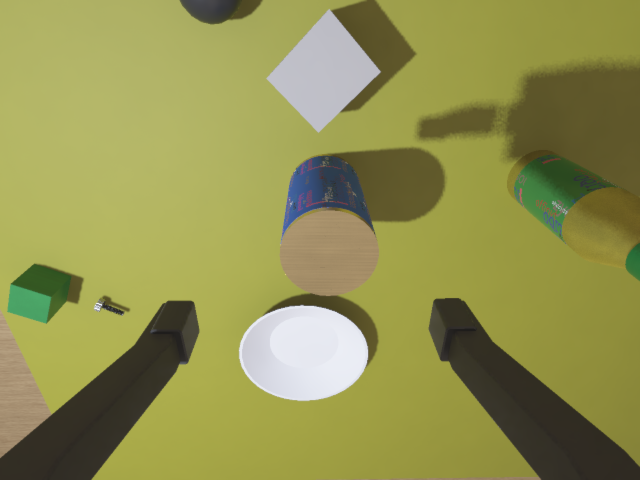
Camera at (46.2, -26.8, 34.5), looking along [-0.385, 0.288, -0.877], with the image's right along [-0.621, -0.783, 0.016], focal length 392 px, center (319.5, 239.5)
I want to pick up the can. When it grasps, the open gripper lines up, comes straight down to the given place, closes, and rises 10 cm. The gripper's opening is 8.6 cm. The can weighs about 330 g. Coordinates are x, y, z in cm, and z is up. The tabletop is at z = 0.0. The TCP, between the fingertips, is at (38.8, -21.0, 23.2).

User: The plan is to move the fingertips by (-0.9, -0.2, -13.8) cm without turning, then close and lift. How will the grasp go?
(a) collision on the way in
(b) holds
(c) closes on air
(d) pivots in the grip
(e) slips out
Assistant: e

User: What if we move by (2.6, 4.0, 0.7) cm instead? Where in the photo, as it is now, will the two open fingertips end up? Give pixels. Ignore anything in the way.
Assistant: (59, 340) and (302, 337)

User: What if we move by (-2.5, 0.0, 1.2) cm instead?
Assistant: (240, 380) and (474, 377)

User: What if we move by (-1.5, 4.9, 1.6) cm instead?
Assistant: (126, 431) and (351, 428)
